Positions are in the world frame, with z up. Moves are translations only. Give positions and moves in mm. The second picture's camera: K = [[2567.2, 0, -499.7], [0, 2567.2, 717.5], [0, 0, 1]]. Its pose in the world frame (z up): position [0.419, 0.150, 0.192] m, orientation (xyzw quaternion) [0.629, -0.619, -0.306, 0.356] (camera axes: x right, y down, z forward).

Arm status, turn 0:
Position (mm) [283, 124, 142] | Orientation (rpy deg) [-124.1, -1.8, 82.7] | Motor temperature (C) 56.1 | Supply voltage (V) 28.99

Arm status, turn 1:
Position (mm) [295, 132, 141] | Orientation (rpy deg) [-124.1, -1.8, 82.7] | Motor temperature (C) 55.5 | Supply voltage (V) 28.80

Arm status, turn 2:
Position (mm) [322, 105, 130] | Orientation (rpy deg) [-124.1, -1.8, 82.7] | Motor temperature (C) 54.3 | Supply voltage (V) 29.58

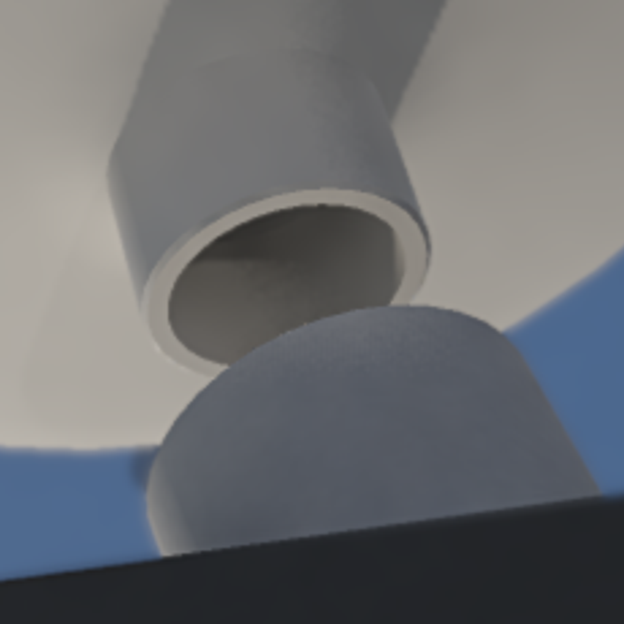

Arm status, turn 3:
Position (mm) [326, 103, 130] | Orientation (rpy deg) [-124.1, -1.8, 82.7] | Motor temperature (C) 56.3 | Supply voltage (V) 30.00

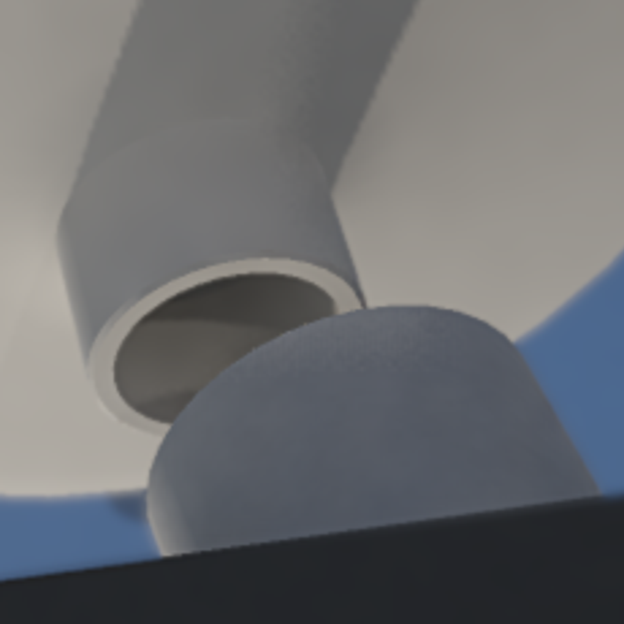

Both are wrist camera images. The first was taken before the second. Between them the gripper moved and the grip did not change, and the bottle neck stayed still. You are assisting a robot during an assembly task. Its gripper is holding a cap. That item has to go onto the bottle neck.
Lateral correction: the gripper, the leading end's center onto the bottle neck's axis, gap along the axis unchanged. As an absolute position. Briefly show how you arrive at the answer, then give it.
Now at [326, 103, 130]
Move by [-6, 1, 0]
x: 326 - 6 = 320
y: 103 + 1 = 104
z: 130 + 0 = 130
Answer: [320, 104, 130]

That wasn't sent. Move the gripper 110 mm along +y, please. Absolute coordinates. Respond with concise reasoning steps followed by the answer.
Now at [326, 103, 130]
Move by [0, 110, 0]
x: 326 + 0 = 326
y: 103 + 110 = 213
z: 130 + 0 = 130
Answer: [326, 213, 130]

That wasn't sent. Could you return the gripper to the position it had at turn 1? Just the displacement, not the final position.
[-31, 29, 11]
